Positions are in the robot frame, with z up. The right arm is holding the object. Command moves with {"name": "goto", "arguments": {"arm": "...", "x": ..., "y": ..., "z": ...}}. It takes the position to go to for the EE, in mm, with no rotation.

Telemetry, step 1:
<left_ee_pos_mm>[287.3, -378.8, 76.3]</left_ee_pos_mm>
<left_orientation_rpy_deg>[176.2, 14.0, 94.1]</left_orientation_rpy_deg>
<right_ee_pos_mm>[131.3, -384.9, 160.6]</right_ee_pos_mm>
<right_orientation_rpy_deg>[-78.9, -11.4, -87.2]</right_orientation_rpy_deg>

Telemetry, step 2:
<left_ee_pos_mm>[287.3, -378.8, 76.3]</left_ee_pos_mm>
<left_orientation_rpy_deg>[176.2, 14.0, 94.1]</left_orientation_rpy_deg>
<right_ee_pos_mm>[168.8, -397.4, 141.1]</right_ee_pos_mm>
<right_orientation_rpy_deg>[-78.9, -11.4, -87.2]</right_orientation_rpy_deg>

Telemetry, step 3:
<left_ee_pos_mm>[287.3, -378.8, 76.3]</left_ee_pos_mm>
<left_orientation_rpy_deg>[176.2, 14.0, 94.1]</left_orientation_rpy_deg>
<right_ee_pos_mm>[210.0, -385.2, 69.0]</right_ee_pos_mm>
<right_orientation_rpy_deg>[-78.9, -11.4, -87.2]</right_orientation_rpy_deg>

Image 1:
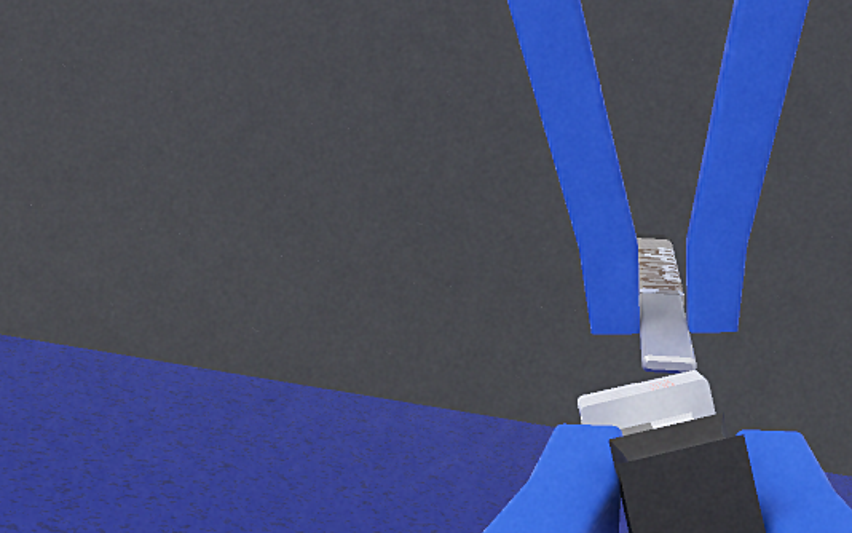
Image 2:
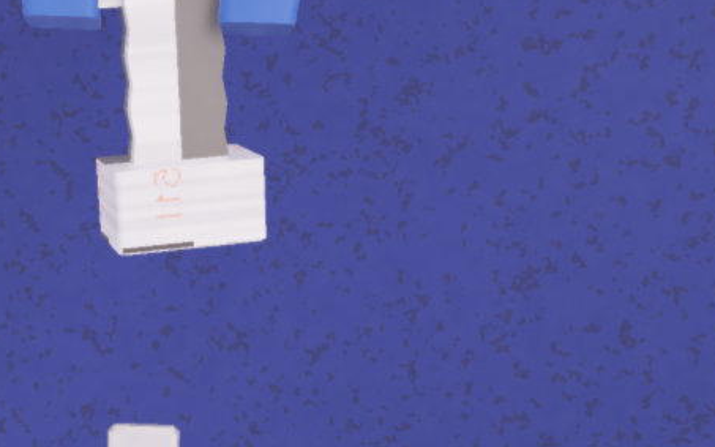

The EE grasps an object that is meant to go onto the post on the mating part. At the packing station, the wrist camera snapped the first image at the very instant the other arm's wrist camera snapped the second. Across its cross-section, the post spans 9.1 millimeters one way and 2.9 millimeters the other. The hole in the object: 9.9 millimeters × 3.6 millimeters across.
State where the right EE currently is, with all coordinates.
[210.0, -385.2, 69.0]

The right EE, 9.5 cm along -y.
{"name": "goto", "arguments": {"arm": "right", "x": 210.0, "y": -480.2, "z": 69.0}}
